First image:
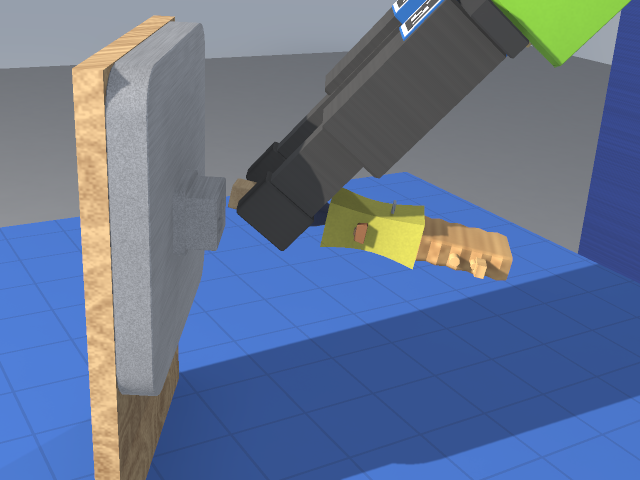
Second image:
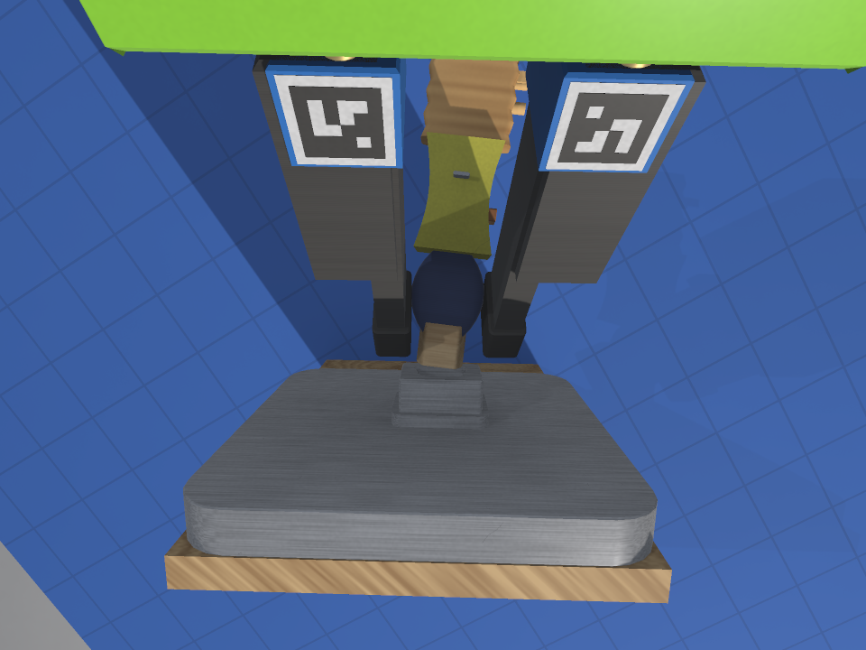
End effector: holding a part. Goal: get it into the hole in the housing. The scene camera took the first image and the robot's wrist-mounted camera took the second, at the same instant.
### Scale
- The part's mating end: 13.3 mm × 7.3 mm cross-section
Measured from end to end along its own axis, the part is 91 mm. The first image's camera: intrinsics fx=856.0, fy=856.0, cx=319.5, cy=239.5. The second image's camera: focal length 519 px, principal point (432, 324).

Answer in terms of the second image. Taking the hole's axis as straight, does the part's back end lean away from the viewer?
Yes
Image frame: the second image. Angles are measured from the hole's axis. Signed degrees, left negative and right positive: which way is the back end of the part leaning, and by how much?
+6°
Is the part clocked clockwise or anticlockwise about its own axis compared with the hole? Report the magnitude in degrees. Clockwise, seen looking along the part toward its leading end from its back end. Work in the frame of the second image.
Clockwise, 2°
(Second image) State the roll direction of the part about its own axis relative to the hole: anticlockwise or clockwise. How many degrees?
Clockwise, 2°
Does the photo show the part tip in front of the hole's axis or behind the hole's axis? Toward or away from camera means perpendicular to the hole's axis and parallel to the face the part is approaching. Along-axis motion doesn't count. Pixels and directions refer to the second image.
In front
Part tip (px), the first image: (233, 191)
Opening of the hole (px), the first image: (221, 213)
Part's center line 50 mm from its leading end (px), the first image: (383, 228)
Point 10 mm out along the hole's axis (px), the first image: (252, 214)
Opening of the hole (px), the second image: (440, 371)
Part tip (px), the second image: (438, 365)
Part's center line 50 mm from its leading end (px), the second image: (460, 187)
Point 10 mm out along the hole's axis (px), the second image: (441, 338)
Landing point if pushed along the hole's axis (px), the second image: (438, 378)
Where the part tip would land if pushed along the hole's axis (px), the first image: (222, 191)
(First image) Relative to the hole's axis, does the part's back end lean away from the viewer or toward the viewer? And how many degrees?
Toward, 2°
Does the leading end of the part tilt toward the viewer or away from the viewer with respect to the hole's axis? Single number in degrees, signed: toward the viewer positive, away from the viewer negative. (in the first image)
-2
